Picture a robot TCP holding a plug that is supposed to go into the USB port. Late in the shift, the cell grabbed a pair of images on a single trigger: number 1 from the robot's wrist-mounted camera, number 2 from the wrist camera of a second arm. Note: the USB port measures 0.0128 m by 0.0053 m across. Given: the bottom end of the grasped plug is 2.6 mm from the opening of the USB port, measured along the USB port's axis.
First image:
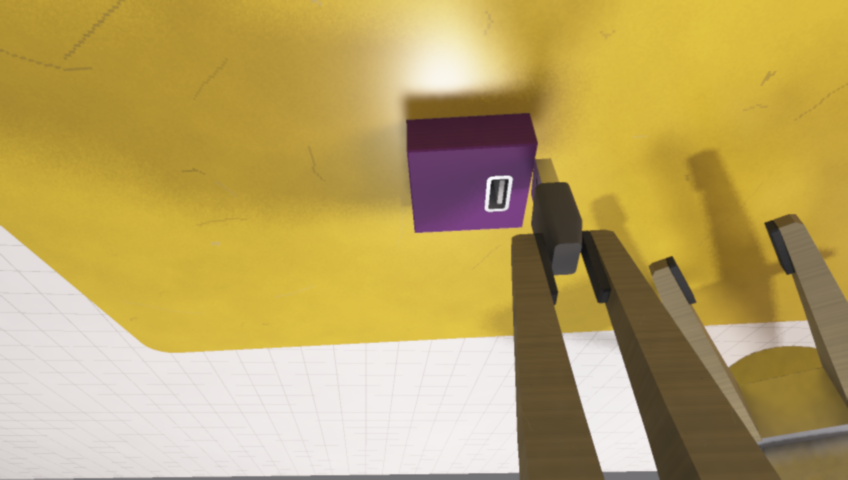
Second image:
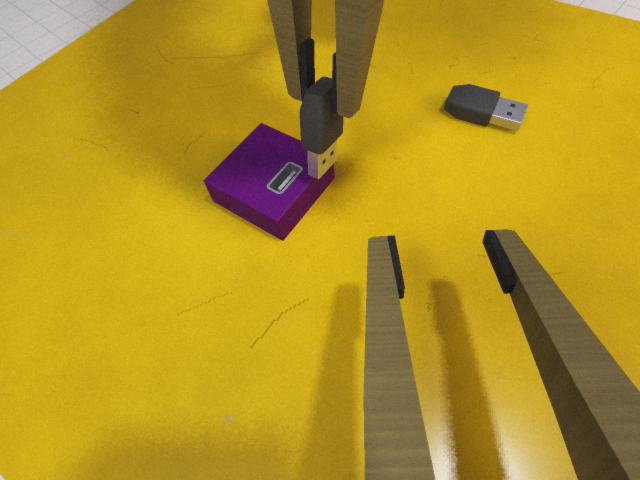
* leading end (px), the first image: (540, 176)
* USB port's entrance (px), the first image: (498, 194)
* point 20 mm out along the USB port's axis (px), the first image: (508, 249)
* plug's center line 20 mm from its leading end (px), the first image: (555, 225)
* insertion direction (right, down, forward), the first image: [-0.03, -0.79, 0.62]
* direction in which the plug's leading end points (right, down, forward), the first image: [0.00, -0.69, 0.72]
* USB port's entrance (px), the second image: (284, 177)
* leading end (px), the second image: (322, 167)
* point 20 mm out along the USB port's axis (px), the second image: (276, 136)
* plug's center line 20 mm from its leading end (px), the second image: (322, 119)
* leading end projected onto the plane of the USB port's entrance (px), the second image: (322, 172)
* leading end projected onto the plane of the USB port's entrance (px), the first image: (538, 170)
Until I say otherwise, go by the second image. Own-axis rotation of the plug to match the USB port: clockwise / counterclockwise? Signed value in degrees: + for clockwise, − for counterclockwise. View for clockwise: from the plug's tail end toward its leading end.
2
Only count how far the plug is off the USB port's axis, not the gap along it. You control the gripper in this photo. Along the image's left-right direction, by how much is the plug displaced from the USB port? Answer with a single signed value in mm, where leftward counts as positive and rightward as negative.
-14 mm
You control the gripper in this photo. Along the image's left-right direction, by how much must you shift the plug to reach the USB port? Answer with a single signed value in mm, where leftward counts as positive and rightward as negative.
+14 mm
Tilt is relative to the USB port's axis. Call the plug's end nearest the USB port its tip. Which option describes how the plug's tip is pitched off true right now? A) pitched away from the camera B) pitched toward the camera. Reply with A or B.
B
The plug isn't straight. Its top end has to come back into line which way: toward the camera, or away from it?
toward
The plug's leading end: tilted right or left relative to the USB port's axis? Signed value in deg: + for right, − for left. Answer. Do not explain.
-4
